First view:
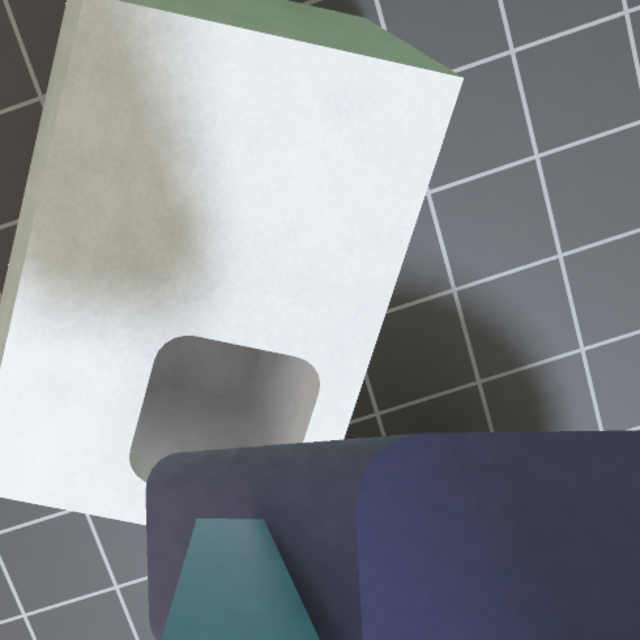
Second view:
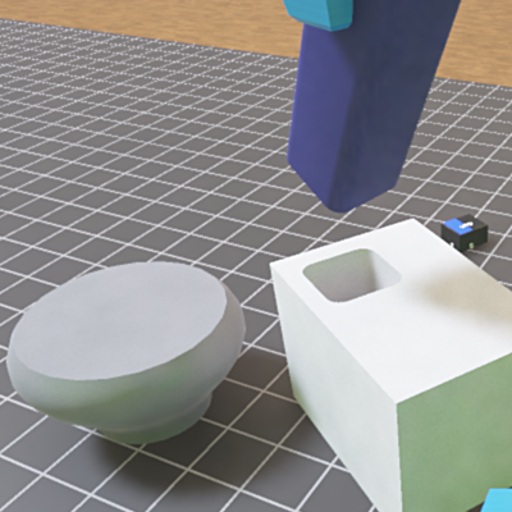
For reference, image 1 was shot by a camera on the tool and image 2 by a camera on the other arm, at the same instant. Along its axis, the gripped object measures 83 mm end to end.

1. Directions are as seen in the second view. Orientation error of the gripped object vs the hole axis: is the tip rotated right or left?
left

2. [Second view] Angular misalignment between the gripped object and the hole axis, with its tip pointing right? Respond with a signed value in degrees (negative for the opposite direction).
-12

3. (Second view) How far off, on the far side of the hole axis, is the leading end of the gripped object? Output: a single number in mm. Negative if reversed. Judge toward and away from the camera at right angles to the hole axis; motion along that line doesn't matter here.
+2

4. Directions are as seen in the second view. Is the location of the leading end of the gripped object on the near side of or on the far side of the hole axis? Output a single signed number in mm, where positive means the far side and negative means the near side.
+2

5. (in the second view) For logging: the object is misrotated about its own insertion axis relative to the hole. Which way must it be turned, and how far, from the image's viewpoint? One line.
clockwise 12 degrees

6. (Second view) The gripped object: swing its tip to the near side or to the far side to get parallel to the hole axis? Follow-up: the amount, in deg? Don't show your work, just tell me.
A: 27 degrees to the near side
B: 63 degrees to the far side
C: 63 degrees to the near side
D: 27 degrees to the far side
A

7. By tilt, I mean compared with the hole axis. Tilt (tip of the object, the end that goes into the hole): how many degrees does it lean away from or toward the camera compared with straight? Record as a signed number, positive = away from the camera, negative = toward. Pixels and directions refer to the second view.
27°
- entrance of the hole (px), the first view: (223, 422)
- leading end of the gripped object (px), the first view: (246, 552)
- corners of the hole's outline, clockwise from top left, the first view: (162, 329), (328, 363), (281, 509), (122, 478)
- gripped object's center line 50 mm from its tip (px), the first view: (379, 586)
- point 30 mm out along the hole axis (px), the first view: (251, 519)
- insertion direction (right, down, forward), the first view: [0.00, -0.33, 0.94]
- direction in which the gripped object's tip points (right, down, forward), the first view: [-0.10, 0.17, 0.98]
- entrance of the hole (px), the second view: (351, 274)
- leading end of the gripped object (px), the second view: (343, 167)
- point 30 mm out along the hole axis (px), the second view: (343, 190)
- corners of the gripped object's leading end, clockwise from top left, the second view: (279, 153), (350, 120), (405, 181), (335, 218)
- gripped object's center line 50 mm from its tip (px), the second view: (375, 31)
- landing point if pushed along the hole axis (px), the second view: (353, 270)
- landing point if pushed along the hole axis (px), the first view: (213, 428)

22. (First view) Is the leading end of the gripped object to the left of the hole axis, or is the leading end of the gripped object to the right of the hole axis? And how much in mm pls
left, 2 mm

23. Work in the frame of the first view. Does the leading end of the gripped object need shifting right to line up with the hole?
yes
